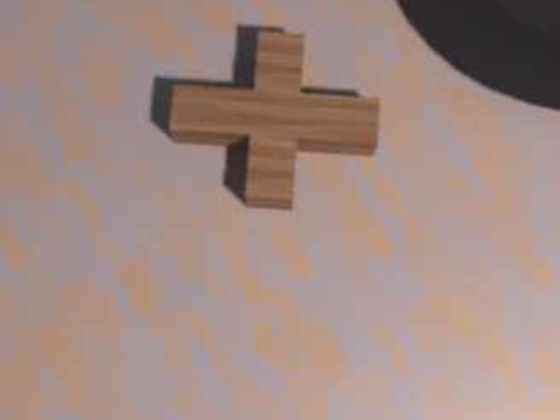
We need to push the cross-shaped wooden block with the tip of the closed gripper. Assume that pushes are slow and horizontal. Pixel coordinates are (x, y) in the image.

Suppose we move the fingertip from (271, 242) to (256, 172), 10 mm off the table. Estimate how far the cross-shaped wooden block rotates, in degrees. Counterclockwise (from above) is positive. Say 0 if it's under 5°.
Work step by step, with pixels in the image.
In the image, it goes mostly up.
The center of mass is at (275, 121).
The push's line passes left of the center of mass.
Pushing up, left of the center of mass, turns it clockwise.
Answer: -12
